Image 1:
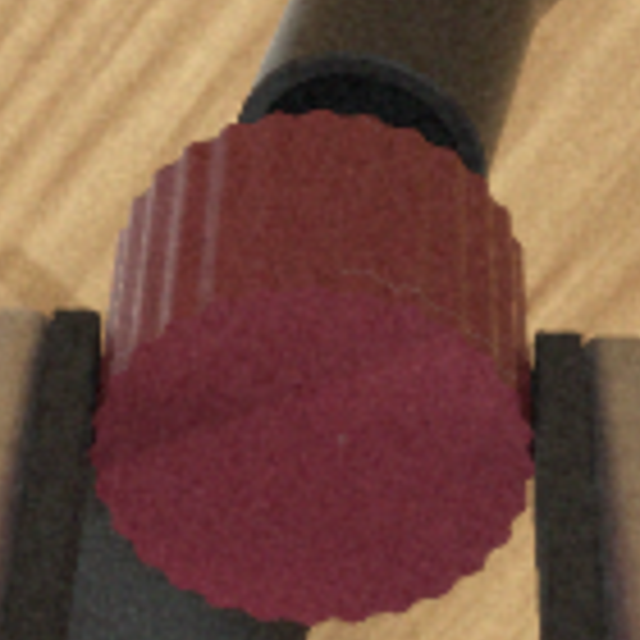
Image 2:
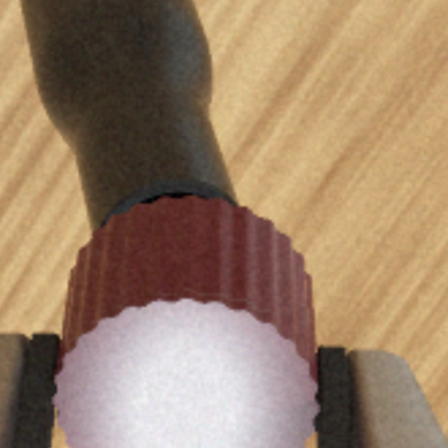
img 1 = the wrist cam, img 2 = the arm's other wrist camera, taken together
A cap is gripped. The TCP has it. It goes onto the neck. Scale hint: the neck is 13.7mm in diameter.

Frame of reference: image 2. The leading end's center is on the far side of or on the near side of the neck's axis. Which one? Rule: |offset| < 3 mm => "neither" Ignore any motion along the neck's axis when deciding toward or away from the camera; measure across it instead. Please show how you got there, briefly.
Image 2: leading end at x=190, y=296, neck at x=172, y=243
Image 1: leading end at x=319, y=278, neck at x=358, y=162
Let g be the gap along the axis, d the offset away from image 2's camera, and s the offset to the right in image 2
s ≈ 0.3 mm
In image 2 it looks 4.7 mm out along the axis: 0.61 g + 0.79 d = 4.7
In image 1 it looks 6.2 mm out along the axis: 0.6 g - 0.7 d + 0.38 s = 6.2
Solving: g = 9.0 mm, d = -1.0 mm
=> neither
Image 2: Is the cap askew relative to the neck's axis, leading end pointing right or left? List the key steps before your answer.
Leading end at x=190, y=296
10 mm back along its center line: x=186, y=373
If it were straight, that would be at x=211, y=373
The difference has a component of 23.7 px left
At about 12.48 px/mm, that's 23.7 / 12.48 = 1.9 mm
Its tail end leans asin(1.9 / 10) = 11° that way, so its leading end points right
=> right
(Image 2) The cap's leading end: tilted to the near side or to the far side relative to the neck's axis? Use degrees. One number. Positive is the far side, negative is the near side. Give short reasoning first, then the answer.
Leading end at x=190, y=296
10 mm back along its center line: x=186, y=373
If it were straight, that would be at x=211, y=373
The difference has a component of 4.7 px to the near side
At about 9.46 px/mm, that's 4.7 / 9.46 = 0.5 mm
Its tail end leans asin(0.5 / 10) = 3° that way, so its leading end points to the far side
=> 3
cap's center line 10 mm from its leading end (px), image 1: x=313, y=408
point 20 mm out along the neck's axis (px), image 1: x=269, y=401
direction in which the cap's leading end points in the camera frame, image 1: [0.05, -0.52, 0.85]
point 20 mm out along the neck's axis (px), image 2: x=212, y=390
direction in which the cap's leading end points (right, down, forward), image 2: [0.05, -0.52, 0.85]
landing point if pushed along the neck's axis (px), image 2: x=172, y=235
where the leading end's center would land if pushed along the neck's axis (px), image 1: x=356, y=177
